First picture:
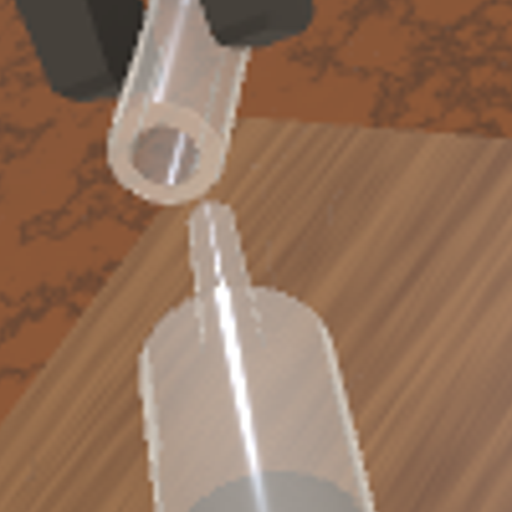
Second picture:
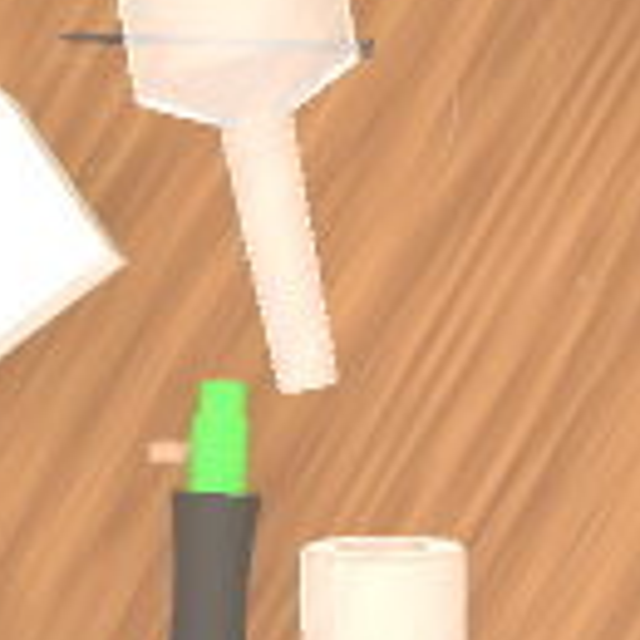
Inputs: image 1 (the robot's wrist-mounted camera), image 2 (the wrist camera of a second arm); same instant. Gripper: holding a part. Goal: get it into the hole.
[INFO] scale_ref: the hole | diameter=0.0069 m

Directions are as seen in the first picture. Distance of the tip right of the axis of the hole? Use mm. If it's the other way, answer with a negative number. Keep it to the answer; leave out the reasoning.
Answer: 5.8
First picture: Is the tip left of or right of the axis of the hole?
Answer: right
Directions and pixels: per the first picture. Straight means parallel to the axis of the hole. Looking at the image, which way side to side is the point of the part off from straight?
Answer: Left
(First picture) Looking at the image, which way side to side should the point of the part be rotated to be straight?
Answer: Right
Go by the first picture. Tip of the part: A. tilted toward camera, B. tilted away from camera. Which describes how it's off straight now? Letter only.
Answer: B
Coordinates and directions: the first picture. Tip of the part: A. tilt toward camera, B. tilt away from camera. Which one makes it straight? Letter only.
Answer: A
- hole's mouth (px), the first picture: (164, 156)
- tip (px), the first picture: (210, 220)
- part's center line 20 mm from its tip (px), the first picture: (233, 345)
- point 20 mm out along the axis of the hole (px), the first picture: (133, 272)
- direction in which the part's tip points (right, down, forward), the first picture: [-0.21, -0.59, 0.78]
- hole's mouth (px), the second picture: (382, 545)
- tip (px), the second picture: (309, 387)
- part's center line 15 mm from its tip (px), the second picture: (268, 185)
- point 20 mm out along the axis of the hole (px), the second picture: (381, 264)
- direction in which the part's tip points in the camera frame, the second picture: [0.20, 0.98, 0.01]
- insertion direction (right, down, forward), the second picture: [0.00, 1.00, 0.09]
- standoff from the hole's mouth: 11.2 mm
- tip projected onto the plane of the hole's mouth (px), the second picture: (310, 541)
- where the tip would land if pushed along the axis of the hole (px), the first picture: (224, 157)
